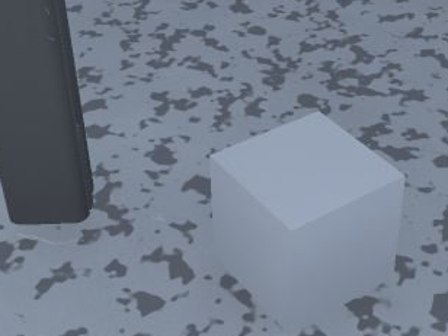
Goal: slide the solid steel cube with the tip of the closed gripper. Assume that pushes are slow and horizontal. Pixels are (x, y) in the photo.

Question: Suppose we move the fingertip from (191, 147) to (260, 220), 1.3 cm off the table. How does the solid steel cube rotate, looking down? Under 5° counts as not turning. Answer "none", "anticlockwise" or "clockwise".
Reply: anticlockwise
